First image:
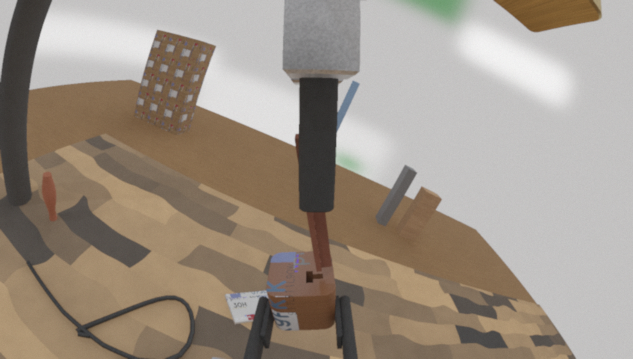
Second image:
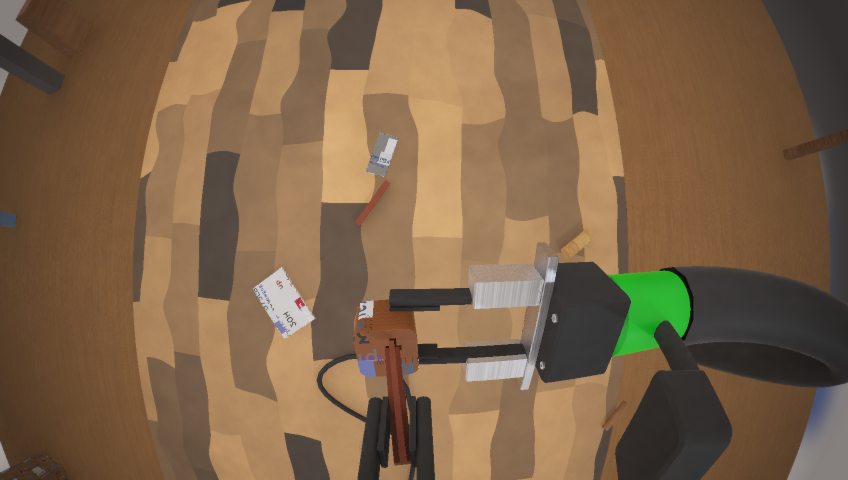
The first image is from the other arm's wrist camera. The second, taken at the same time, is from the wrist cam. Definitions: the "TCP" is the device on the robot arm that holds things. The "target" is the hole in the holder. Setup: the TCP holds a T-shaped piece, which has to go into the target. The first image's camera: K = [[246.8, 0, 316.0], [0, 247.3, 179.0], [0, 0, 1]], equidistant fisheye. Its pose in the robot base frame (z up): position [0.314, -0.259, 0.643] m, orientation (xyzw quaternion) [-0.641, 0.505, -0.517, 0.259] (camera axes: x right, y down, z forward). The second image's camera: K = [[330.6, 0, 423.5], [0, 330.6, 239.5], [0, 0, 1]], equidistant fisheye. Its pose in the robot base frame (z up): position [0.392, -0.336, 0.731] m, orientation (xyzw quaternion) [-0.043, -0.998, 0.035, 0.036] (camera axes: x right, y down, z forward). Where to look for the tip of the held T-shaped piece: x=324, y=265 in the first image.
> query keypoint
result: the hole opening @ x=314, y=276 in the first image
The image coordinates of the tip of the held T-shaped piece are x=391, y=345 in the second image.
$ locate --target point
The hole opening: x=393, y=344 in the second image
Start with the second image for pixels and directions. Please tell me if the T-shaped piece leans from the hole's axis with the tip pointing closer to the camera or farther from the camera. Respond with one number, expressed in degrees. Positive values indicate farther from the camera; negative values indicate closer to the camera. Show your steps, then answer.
If it were straight, the T-shaped piece would be seen about 40° from end-on
It's seen about 45° from end-on
Its tail end leans 45 - 40 = 5° farther from the camera, so its tip points closer to the camera
Answer: -5
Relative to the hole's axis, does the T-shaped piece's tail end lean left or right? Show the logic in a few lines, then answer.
Tip at x=391, y=345
50 mm back along its center line: x=400, y=435
If it were straight, that would be at x=395, y=430
The difference has a component of 4.8 px right
At about 2.71 px/mm, that's 4.8 / 2.71 = 1.8 mm
Its tail end leans asin(1.8 / 50) = 2° that way, so its tip points left
Answer: right
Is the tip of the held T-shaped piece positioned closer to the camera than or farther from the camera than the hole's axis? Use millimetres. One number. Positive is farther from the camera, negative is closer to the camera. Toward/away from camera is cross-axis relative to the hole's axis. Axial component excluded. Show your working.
The second image: tip at x=391, y=345, hole at x=393, y=344
The first image: tip at x=324, y=265, hole at x=314, y=276
Let g be the gap along the axis, d the offset away from the second image's camera, and s the offset to the right in the second image
s ≈ -0.6 mm
In the second image it looks 0.6 mm out along the axis: 0.64 g + 0.77 d = 0.6
In the first image it looks 4.8 mm across the axis (right is positive): -1.0 d - 0.08 s = 4.8
Solving: g = 6.7 mm, d = -4.8 mm
Answer: -4.8
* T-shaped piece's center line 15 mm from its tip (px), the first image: x=320, y=240
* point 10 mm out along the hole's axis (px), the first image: x=313, y=261
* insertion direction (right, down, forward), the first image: [0.04, 0.92, 0.38]
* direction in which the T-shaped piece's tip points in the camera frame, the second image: [-0.13, -0.44, 0.89]
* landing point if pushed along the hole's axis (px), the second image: x=391, y=337
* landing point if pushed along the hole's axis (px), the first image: x=324, y=275
